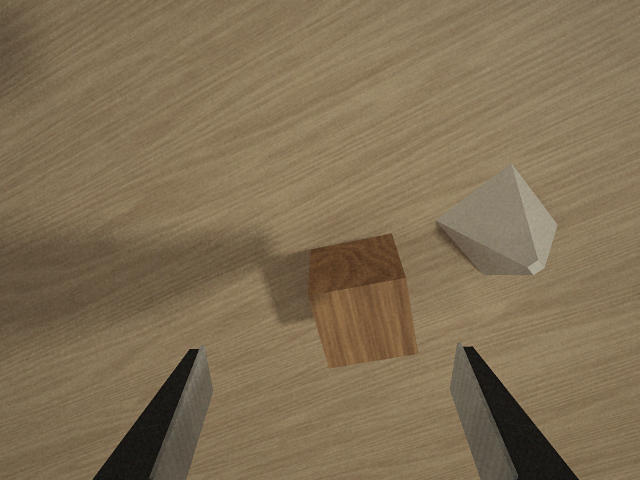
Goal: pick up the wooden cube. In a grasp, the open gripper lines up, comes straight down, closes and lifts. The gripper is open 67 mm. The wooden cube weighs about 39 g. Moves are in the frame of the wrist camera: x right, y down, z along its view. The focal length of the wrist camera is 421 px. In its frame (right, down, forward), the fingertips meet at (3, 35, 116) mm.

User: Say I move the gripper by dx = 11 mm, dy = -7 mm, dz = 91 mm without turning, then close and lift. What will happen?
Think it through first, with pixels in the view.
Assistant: Open fingertips: (281, 297) and (417, 295)
Their height above the table: 11 mm
Way in: clear.
The fingers overlap it by 29 mm from their tips.
Width at the pads: 42 mm
Once gripped, the pads press on it about 5° from head-on.
Weight: about 39 g
Center of mass: (361, 298), 5 mm horizontally from the middle of where it's gripped
The pads can hold that.
Answer: It's held firmly, and lifts cleanly.
